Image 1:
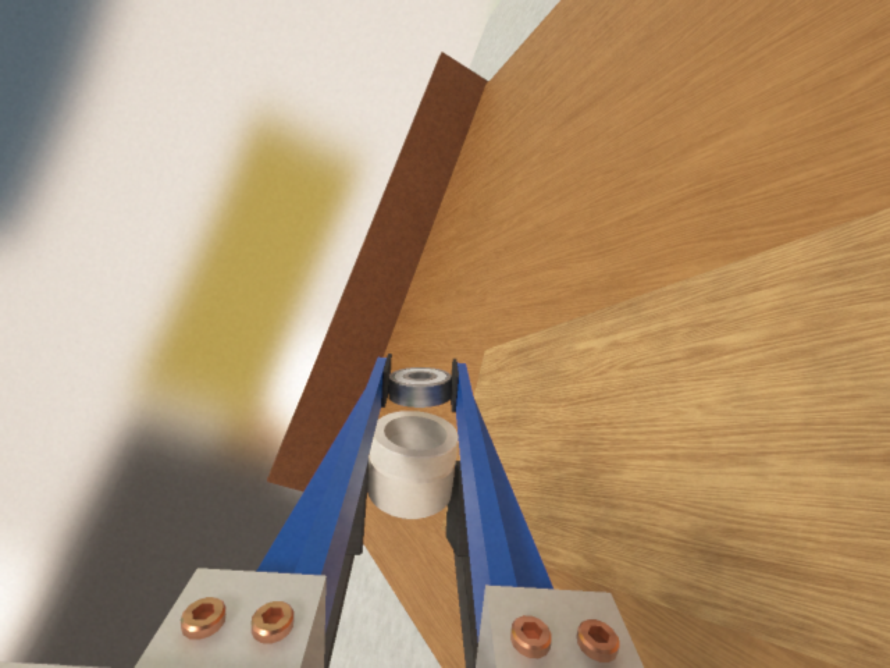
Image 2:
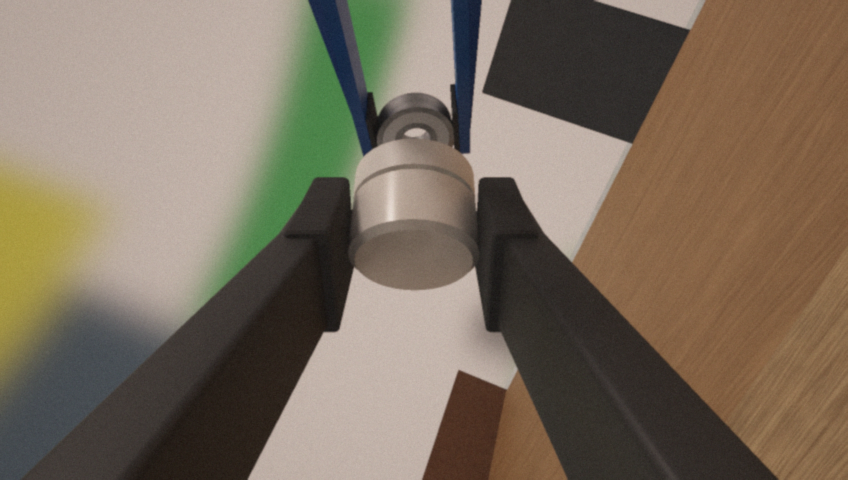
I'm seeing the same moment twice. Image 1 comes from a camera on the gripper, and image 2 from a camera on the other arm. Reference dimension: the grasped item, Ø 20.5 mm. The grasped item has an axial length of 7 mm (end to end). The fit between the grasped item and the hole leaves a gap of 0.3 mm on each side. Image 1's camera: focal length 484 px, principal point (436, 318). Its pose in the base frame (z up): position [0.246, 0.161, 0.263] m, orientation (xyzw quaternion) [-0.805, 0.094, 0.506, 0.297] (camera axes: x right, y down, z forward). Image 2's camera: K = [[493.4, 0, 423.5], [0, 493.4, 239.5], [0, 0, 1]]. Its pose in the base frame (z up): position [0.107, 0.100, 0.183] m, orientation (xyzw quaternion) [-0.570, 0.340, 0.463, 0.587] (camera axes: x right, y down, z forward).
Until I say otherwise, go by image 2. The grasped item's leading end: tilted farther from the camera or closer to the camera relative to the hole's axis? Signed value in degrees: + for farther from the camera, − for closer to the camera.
-8

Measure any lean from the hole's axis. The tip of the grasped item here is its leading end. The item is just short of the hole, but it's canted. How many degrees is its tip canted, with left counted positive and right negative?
-5°

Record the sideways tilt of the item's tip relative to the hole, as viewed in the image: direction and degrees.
Right, 5°

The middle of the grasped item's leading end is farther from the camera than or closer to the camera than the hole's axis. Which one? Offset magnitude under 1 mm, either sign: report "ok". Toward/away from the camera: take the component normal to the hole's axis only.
ok
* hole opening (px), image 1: (415, 432)
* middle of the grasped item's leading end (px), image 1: (420, 396)
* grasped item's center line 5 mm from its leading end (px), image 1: (420, 381)
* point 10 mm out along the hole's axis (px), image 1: (418, 405)
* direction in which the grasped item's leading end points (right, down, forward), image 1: [-0.01, 0.98, 0.18]
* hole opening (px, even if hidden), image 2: (414, 179)
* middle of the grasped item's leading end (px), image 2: (416, 140)
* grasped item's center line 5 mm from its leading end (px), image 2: (414, 129)
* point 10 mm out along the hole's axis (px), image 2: (415, 149)
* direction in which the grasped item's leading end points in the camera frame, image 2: [0.09, 0.75, -0.66]
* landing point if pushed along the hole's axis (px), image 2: (415, 179)
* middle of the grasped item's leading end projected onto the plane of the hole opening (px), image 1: (416, 432)
